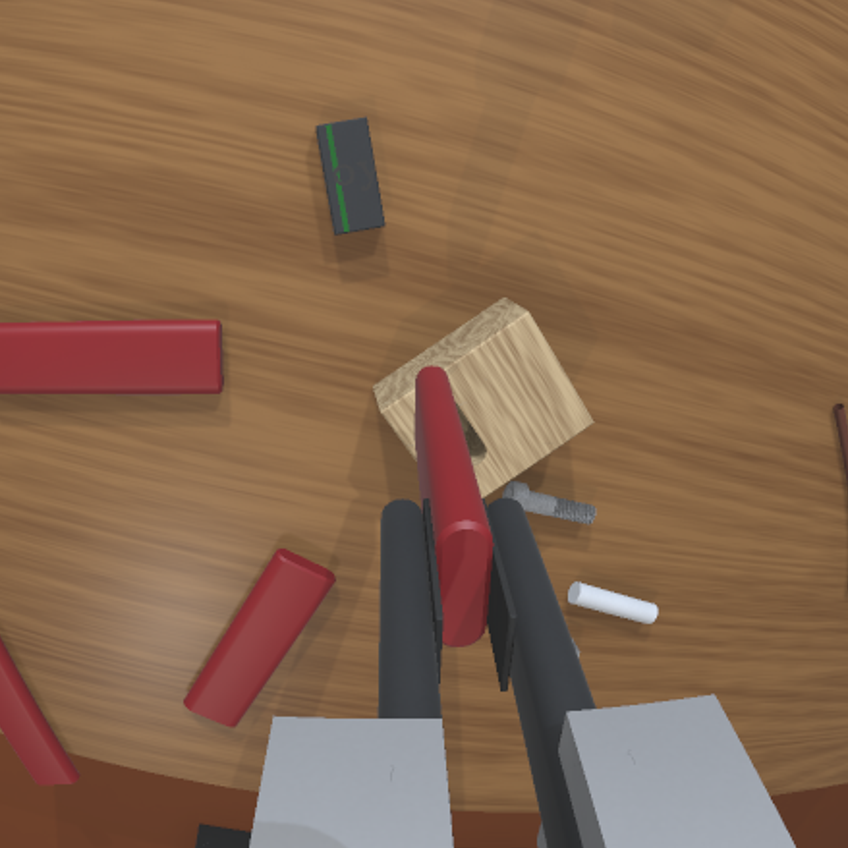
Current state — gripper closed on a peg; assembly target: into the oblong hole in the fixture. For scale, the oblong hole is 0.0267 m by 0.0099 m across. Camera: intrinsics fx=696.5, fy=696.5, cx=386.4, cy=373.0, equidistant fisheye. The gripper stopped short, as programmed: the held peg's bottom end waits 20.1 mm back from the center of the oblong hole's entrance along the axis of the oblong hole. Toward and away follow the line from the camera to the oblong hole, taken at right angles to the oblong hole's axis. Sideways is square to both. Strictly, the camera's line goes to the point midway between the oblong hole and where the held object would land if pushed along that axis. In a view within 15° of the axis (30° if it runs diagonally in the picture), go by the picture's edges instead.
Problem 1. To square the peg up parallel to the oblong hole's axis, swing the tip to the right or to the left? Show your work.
Tip at [431, 408]
50 mm back along its center line: [444, 485]
If it were straight, that would be at [468, 478]
The difference has a component of 24.2 px to the left
At about 4.58 px/mm, that's 24.2 / 4.58 = 5.3 mm
Its rear end leans asin(5.3 / 50) = 6° that way, so its tip points to the right
Answer: Left
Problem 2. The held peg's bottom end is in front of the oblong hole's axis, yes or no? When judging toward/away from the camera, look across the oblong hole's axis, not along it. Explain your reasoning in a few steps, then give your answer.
Tip at [431, 408], oblong hole at [458, 433]
Gap along the axis ≈ 20.1 mm
Pushed straight in, it lands at [420, 388]
Its miss has a component of 57.2 px toward the viewer
Scale that way ≈ 2.95 px/mm
Offset = 57.2 / 2.95 = 19.4 mm
Answer: Yes
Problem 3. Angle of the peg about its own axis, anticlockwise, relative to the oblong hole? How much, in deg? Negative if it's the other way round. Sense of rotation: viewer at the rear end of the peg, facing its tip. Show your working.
Across its tip, its midline runs from [418, 408] to [444, 408]
Matched to the oblong hole, that would run from [420, 415] to [442, 401]
So it's rolled about 34° clockwise
Answer: -34
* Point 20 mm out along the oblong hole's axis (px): [471, 456]
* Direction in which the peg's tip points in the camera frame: [0.00, -0.29, 0.96]
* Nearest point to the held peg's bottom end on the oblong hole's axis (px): [472, 456]
